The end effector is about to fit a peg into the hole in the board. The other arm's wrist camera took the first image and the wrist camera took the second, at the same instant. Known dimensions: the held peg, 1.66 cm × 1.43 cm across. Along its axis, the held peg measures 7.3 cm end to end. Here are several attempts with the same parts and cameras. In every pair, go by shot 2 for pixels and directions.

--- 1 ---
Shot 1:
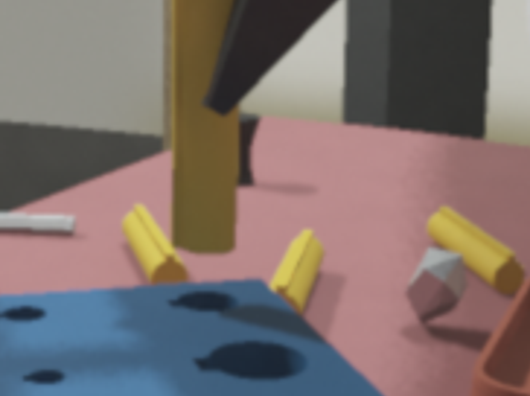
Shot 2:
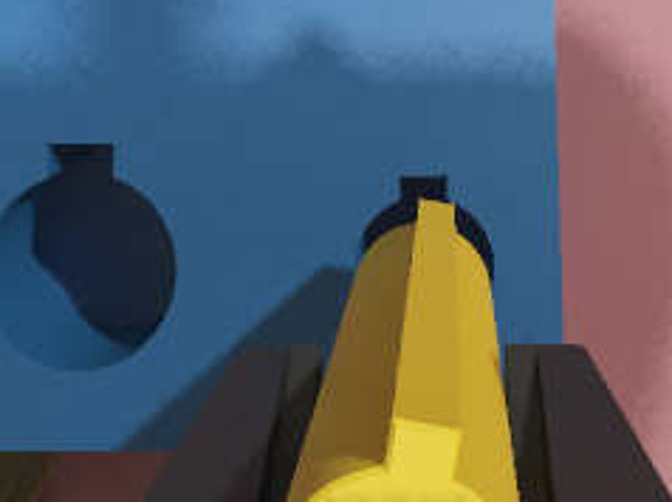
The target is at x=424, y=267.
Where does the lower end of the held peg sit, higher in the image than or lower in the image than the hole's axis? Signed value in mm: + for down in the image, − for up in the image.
-0.5
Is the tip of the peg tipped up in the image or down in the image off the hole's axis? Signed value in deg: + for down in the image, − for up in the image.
0
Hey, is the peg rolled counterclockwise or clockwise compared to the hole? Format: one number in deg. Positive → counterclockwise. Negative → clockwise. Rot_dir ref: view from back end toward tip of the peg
-11

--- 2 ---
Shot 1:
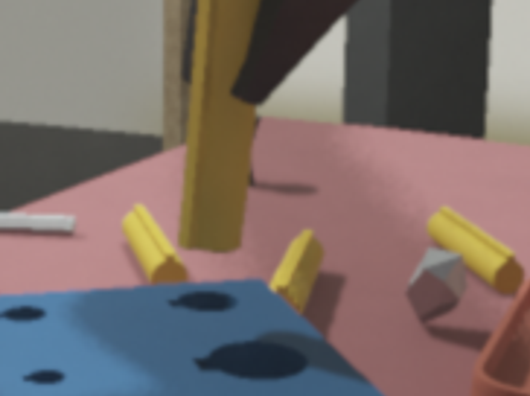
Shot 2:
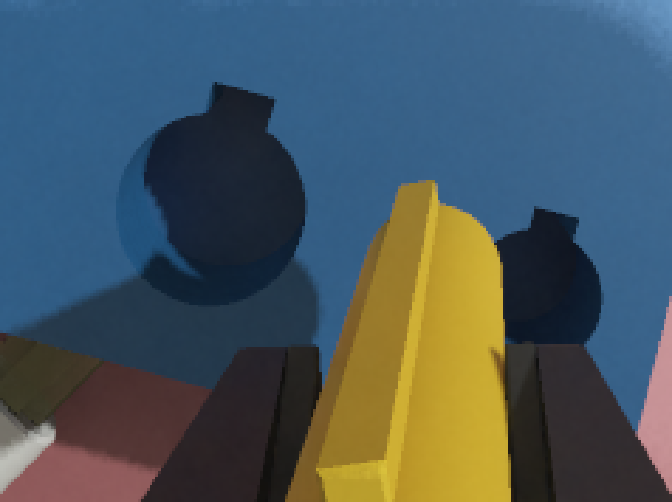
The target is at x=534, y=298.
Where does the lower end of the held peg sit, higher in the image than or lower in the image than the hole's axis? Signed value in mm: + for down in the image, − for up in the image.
-7.7
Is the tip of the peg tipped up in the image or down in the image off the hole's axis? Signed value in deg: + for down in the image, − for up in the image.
-2
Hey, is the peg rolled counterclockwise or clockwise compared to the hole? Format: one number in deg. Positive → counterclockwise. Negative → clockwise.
25

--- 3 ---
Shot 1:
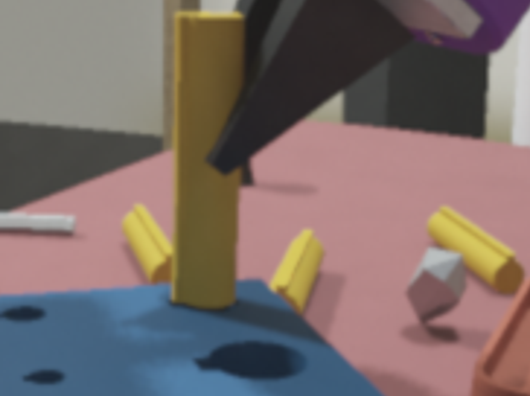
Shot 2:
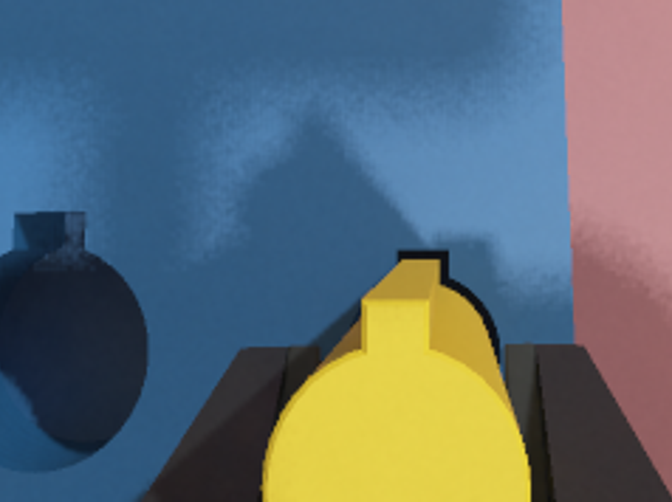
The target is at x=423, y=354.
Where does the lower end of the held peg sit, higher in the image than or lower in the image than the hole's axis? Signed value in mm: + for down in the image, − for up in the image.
0.0
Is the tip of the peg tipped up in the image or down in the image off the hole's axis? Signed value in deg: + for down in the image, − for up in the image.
0
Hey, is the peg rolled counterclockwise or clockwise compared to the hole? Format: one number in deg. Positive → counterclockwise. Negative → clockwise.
0

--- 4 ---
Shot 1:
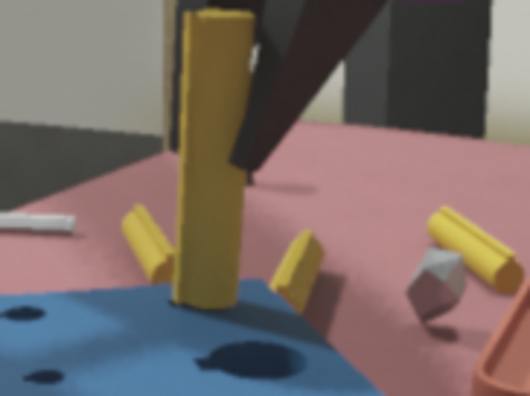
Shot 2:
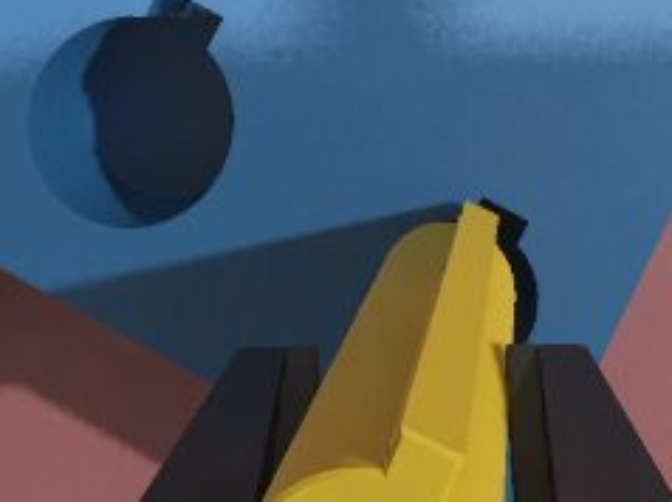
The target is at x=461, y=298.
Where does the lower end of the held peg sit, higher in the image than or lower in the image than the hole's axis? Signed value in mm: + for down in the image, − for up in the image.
-0.9
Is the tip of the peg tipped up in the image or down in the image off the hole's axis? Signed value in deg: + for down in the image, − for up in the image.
0
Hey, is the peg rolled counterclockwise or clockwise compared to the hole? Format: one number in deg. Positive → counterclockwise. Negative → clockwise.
3

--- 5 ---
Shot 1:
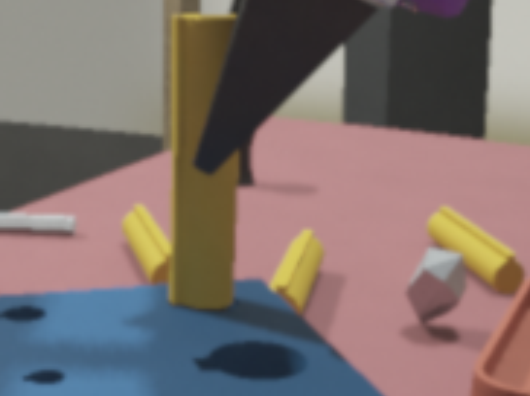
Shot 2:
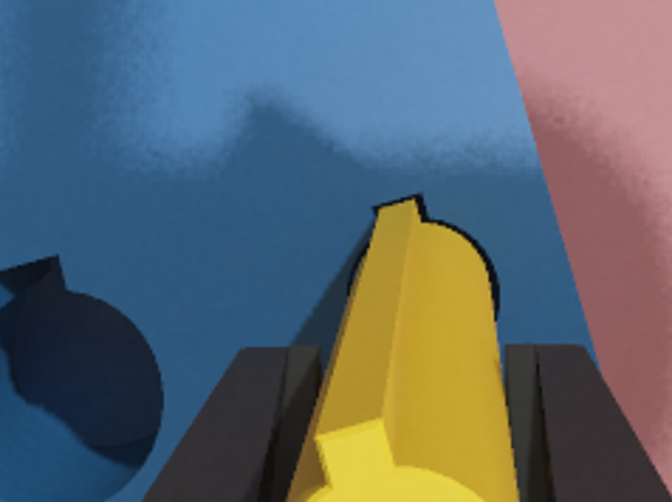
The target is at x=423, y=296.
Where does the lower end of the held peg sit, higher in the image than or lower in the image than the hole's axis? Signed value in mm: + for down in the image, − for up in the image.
-0.5
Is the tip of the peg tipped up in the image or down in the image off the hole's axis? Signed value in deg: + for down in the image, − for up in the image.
0
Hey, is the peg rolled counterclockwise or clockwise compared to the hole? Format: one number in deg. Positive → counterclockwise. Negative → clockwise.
0
